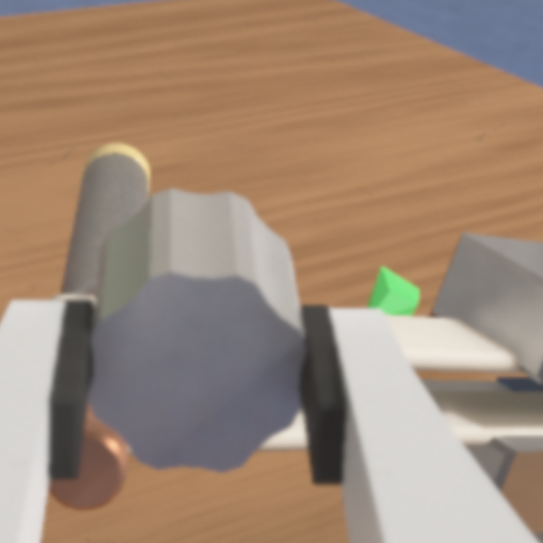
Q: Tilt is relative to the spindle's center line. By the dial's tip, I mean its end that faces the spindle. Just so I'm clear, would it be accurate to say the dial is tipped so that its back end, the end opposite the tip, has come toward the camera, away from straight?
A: No
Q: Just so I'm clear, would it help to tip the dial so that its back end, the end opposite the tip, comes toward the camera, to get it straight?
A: Yes
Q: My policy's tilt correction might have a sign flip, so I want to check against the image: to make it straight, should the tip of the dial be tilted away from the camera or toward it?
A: The tip should be tilted away from the camera.
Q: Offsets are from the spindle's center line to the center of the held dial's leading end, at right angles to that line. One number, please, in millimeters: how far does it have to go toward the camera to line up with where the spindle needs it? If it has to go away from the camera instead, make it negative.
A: -19.5 mm
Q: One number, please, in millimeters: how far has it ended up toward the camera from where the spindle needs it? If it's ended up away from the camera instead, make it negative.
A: +19.5 mm
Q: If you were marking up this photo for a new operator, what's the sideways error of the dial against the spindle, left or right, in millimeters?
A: Right, 9.7 mm
